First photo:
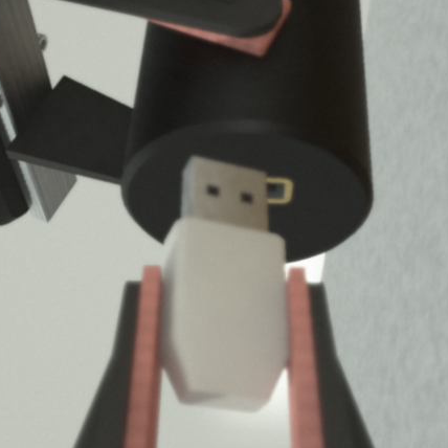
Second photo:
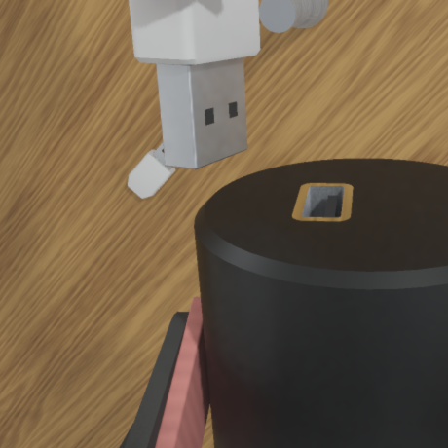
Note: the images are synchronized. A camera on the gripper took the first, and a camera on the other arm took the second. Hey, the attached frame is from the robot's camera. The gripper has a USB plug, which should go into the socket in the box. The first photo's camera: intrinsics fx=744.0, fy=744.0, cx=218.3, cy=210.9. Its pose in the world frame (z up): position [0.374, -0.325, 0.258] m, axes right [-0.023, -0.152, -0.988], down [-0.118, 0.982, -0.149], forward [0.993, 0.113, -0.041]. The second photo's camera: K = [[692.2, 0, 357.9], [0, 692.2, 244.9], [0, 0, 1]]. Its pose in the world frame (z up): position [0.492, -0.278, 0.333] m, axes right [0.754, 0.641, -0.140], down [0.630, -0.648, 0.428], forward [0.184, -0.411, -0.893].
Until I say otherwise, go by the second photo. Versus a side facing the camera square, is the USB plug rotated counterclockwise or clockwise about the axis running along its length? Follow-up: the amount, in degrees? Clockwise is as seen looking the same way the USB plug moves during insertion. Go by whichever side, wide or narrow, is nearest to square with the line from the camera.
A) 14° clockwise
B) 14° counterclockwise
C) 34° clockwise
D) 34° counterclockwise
C
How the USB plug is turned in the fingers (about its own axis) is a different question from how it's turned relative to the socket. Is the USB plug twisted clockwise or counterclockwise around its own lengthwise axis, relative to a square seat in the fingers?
Clockwise
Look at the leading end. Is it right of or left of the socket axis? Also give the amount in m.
0.0144 m left
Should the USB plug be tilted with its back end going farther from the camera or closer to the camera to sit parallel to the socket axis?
Closer
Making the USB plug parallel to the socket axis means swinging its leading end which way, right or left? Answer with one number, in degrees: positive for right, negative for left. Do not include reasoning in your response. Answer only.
0
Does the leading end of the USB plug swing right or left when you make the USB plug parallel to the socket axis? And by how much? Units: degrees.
0°
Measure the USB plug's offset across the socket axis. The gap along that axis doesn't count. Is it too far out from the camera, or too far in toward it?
Too far in toward the camera, 1.7 mm.
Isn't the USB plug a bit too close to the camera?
Yes
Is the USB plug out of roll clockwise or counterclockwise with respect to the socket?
Clockwise
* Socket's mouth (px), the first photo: (248, 189)
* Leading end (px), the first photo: (224, 171)
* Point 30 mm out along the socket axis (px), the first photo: (241, 351)
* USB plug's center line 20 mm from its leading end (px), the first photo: (224, 288)
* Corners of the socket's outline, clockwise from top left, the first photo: (212, 179), (285, 182), (283, 199), (213, 196)
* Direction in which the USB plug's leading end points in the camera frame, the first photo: [0.01, -0.83, 0.56]
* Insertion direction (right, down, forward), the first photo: [0.06, -0.83, 0.55]
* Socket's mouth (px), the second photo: (324, 201)
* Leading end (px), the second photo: (208, 157)
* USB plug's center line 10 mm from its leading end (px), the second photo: (203, 75)
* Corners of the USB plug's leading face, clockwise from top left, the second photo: (164, 166), (219, 146), (248, 149), (196, 170)
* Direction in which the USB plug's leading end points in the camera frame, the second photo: [-0.01, 0.94, 0.35]
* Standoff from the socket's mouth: 0.0068 m
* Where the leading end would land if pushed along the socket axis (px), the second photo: (212, 209)
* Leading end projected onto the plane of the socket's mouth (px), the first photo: (227, 137)
